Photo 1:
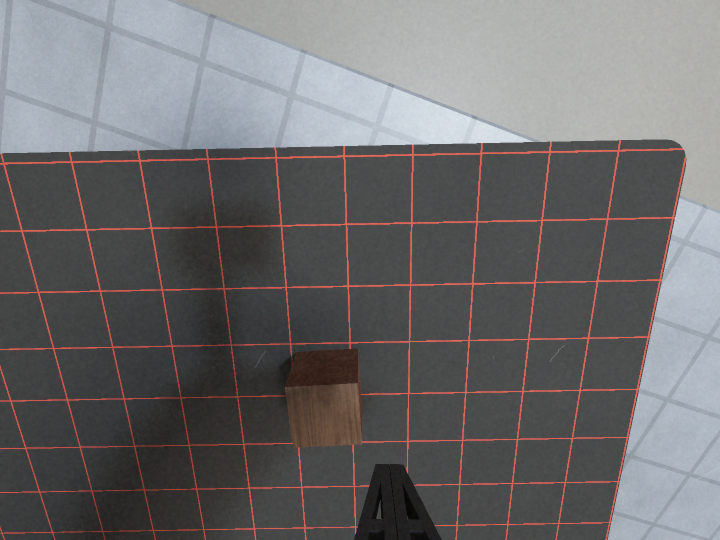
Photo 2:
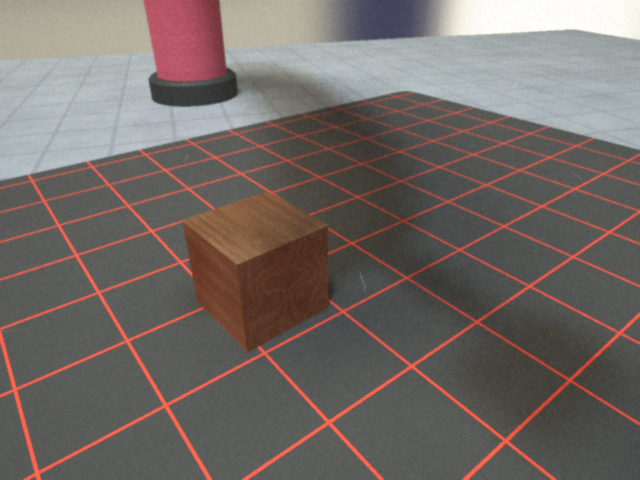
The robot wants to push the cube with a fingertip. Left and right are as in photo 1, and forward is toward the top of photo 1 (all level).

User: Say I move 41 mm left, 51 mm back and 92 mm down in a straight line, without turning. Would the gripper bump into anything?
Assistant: Yes
